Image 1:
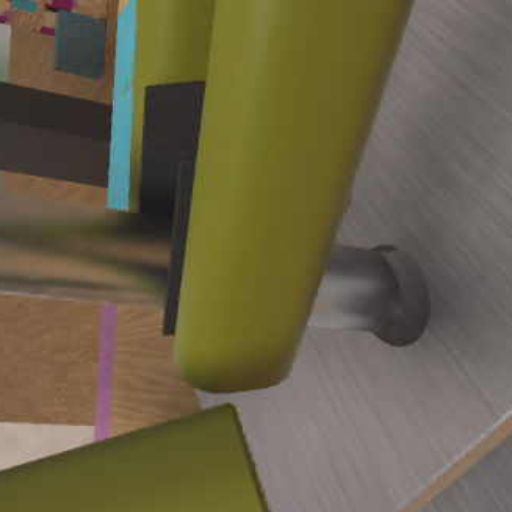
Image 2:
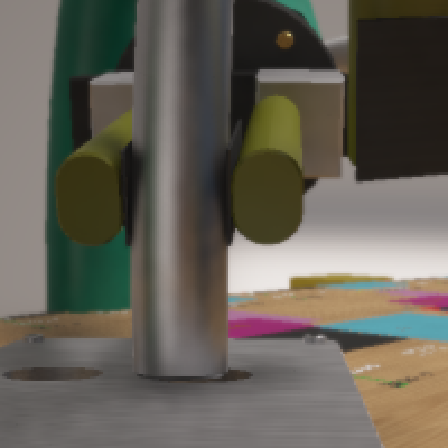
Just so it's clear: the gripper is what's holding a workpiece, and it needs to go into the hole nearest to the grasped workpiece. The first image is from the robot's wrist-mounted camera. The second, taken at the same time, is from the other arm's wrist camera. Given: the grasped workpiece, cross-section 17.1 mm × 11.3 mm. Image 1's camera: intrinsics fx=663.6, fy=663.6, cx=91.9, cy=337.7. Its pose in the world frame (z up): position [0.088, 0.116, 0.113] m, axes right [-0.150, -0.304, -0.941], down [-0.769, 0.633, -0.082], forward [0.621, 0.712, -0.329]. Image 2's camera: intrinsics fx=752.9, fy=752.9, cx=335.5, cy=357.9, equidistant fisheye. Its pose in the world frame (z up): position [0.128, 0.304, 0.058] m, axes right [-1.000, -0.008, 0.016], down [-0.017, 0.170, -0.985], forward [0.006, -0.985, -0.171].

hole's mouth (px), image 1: (389, 294)
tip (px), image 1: (373, 289)
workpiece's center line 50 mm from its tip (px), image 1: (92, 253)
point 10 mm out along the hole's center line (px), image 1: (339, 288)
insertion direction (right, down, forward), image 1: [0.94, 0.08, 0.33]
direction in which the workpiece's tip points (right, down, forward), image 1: [0.94, 0.08, 0.33]
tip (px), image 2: (180, 374)
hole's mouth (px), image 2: (199, 374)
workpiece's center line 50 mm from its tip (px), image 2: (181, 90)
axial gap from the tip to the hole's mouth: 0 mm
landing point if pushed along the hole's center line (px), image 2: (180, 376)
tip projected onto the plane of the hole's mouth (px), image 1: (374, 290)
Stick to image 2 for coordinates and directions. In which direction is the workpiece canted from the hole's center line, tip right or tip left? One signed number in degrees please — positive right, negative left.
0
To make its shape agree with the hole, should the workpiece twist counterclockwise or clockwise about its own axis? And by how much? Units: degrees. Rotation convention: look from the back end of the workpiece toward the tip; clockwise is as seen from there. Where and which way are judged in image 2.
0°
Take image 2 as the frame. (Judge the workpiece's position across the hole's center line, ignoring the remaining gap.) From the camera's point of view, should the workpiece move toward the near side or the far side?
Toward the far side.
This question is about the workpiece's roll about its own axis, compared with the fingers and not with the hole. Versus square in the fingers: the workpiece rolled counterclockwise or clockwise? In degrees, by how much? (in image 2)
0°
